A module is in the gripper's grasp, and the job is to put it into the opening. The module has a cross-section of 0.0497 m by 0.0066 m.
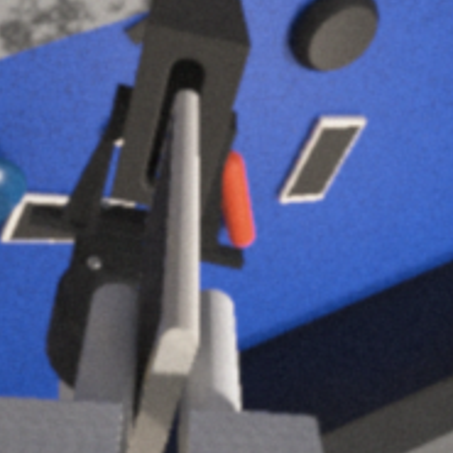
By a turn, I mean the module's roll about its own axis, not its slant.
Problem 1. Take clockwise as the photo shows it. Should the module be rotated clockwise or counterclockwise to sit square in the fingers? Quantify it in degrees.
counterclockwise, 10 degrees
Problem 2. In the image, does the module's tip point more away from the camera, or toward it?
away
